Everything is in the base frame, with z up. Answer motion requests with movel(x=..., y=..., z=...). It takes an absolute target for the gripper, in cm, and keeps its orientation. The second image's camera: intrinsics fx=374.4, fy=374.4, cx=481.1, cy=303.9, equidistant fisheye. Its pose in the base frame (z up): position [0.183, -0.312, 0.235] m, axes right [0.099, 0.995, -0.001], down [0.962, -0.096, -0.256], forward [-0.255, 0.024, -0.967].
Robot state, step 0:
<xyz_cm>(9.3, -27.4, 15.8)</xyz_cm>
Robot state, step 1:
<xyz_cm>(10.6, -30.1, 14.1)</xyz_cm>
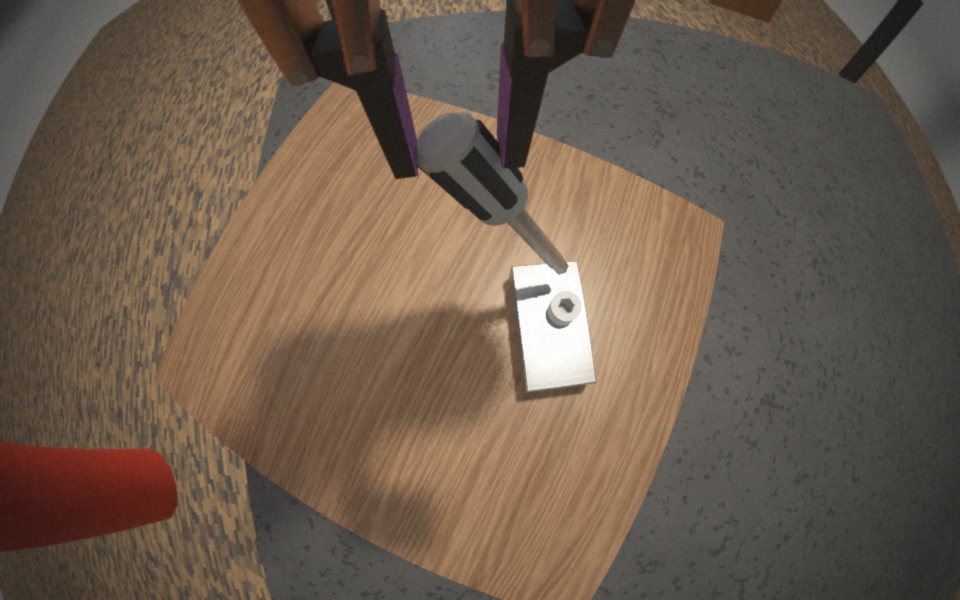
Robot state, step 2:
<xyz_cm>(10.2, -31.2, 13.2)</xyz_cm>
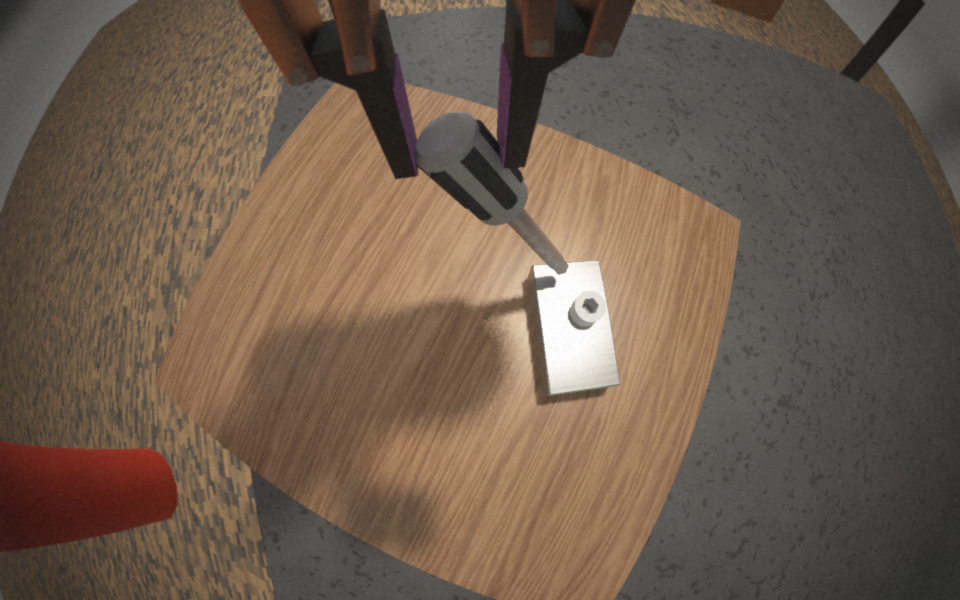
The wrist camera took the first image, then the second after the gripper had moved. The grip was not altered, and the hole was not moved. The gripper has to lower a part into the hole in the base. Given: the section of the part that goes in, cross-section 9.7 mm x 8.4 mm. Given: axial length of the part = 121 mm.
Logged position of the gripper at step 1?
(10.6, -30.1, 14.1)
